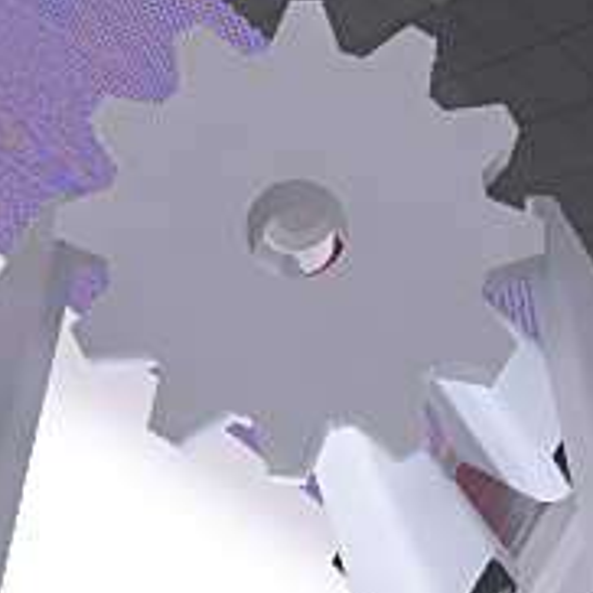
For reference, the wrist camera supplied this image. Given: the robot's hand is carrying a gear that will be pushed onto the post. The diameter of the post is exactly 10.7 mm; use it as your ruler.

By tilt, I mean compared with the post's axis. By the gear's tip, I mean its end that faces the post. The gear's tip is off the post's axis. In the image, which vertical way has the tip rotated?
Down
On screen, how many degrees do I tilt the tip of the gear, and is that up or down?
6.6°, up
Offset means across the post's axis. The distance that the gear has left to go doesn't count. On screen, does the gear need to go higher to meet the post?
Yes
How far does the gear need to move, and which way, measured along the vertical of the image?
7 mm toward the top
